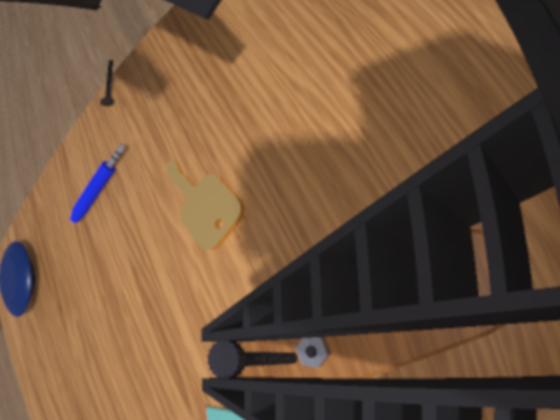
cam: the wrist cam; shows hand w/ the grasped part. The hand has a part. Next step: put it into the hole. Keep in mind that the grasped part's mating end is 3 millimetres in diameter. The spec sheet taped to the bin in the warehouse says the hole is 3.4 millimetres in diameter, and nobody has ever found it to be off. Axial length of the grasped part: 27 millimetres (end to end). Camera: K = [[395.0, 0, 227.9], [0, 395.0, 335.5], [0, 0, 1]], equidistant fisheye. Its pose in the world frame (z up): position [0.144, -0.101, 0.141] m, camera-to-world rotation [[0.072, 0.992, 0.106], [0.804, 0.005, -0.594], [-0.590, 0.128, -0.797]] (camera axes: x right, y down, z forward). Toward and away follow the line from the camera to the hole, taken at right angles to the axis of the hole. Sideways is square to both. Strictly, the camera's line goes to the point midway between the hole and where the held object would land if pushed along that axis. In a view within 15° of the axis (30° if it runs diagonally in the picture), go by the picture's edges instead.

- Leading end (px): (292, 358)
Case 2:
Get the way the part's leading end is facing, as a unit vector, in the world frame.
[0.16, 0.00, -0.99]
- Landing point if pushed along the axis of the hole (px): (310, 351)
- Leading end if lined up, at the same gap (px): (293, 358)
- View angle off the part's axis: 27 degrees
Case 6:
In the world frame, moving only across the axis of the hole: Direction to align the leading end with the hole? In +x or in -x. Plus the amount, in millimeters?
+x, 0.2 mm
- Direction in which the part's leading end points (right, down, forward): [0.60, 0.04, 0.80]
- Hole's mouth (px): (311, 351)
